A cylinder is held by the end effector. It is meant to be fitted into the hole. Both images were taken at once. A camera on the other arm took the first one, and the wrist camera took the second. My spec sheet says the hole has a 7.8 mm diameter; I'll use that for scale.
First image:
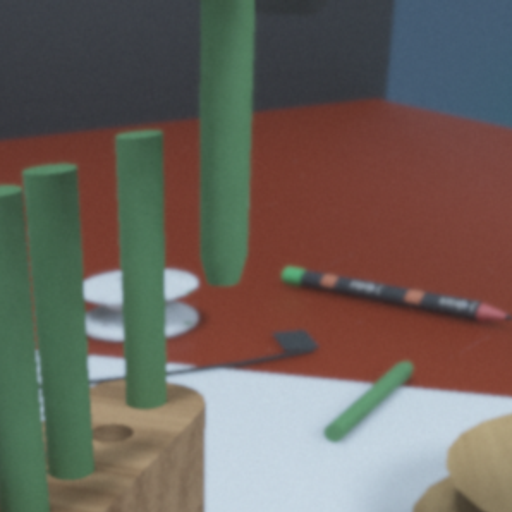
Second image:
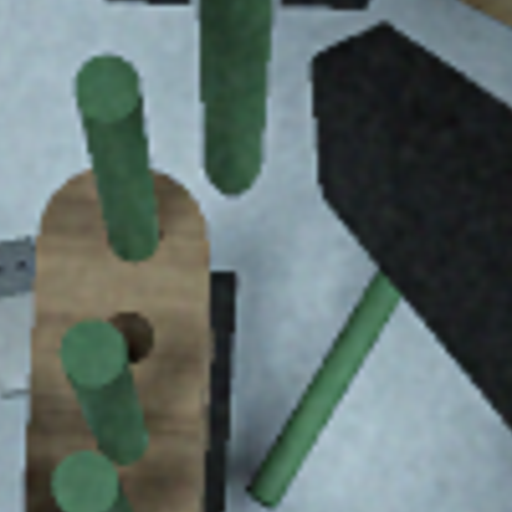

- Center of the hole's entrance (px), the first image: [111, 433]
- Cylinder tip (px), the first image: [223, 281]
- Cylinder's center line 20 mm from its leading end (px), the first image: [225, 154]
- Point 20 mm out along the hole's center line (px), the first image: [106, 321]
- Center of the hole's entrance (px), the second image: [128, 337]
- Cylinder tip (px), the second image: [232, 177]
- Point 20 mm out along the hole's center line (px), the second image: [118, 294]
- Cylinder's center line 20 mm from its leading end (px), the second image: [233, 107]
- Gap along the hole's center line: 23 mm
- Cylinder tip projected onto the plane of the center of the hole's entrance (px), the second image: [230, 240]
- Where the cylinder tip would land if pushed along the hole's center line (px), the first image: [220, 410]
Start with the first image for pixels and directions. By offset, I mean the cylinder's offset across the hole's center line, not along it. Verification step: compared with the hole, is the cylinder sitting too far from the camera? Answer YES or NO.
YES
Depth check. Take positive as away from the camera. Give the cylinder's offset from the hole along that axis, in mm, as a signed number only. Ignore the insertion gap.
+8
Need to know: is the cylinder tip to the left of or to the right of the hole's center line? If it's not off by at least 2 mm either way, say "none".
Right
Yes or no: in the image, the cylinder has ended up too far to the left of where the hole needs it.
No
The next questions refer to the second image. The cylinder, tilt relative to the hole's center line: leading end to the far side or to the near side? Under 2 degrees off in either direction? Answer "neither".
neither
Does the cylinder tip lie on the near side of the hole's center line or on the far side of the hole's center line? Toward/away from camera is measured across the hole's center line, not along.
Far side
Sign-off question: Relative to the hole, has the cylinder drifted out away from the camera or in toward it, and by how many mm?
Out away from the camera, 13 mm
